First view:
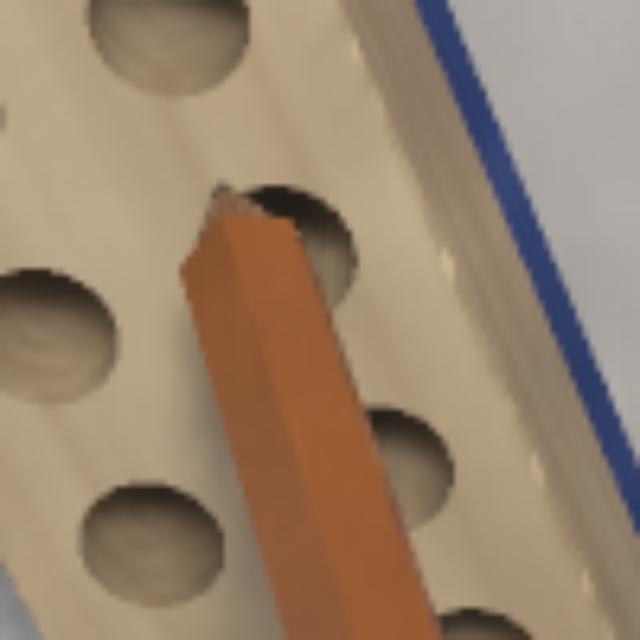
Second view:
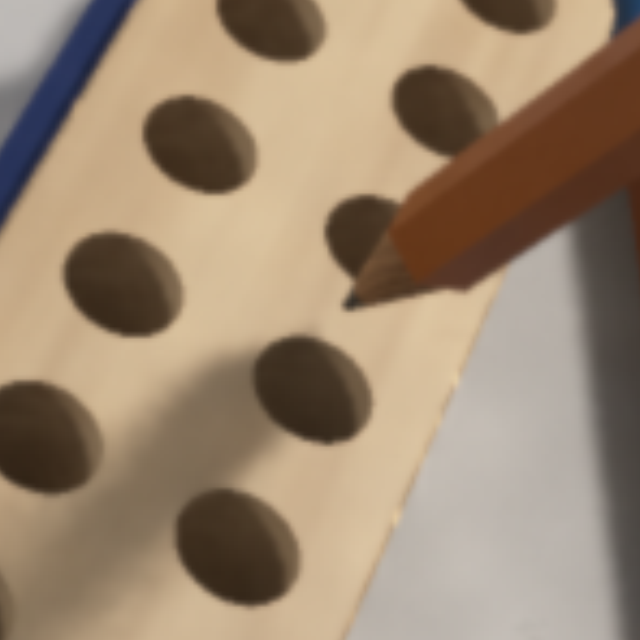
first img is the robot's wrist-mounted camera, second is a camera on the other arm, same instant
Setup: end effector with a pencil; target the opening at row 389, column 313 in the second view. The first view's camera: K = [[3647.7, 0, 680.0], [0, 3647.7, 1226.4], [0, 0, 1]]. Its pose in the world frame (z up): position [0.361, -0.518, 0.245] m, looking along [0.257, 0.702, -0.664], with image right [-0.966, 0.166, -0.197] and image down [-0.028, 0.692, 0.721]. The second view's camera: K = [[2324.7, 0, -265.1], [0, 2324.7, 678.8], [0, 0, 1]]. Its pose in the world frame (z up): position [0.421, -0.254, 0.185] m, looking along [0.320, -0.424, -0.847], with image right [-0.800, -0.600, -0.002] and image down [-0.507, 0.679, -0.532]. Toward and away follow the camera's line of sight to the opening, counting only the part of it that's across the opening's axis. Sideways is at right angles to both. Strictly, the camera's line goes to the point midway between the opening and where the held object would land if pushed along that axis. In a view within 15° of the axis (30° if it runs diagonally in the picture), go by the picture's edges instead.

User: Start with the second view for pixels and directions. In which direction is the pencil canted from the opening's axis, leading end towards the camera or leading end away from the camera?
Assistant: Away

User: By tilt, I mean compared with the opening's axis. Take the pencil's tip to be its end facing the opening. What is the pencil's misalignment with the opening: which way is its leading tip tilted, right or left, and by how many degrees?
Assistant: Left, 12 degrees

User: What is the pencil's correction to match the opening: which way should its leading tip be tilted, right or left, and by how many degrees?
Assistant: Right, 12 degrees

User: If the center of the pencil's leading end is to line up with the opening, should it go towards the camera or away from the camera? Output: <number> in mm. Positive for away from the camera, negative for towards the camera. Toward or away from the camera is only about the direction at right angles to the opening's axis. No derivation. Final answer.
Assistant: -7.3

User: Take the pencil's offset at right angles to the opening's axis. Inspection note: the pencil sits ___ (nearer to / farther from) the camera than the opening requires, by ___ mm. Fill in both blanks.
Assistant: Farther from, 7.3 mm
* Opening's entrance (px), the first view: (279,257)
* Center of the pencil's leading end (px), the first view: (221,188)
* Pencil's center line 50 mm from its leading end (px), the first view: (341,562)
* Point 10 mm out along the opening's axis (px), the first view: (270,326)
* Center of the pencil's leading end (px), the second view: (346,306)
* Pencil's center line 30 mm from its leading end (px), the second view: (577,142)
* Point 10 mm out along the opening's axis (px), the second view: (363,324)
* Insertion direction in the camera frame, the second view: [-0.20, 0.43, 0.88]
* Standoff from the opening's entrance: 2.9 mm
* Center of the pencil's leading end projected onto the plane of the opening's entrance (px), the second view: (332,324)
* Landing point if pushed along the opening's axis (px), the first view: (224,169)

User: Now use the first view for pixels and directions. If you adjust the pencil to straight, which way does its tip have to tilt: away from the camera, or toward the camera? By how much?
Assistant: Toward the camera, 3 degrees

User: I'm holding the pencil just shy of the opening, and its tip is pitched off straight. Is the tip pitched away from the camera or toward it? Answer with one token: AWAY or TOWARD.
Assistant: AWAY

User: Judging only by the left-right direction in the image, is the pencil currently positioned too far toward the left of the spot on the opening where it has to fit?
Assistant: Yes

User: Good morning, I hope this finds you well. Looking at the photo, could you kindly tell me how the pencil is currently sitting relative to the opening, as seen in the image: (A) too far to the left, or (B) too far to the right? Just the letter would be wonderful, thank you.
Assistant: A
